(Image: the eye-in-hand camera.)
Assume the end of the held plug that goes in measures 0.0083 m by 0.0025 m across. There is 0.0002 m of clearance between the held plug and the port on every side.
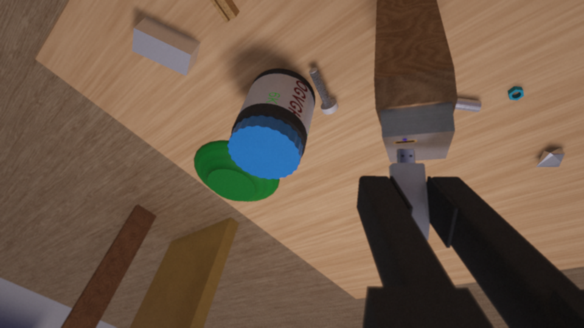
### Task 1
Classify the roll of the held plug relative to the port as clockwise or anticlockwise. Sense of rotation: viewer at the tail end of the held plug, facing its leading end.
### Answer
clockwise
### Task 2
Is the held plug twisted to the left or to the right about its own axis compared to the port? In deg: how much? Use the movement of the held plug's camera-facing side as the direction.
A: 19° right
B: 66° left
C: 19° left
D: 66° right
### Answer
A
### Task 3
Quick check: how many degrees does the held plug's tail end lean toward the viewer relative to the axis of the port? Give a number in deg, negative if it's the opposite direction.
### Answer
1
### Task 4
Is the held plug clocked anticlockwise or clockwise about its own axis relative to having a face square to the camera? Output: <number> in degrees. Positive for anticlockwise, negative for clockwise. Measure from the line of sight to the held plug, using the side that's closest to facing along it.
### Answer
-18
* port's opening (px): [405, 141]
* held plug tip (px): [405, 149]
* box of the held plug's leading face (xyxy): [396, 148, 414, 150]
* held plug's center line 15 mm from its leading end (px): [407, 181]
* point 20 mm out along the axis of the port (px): [408, 184]
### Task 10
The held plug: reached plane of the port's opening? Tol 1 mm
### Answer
no
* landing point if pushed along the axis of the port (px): [404, 141]
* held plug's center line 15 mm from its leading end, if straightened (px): [407, 181]
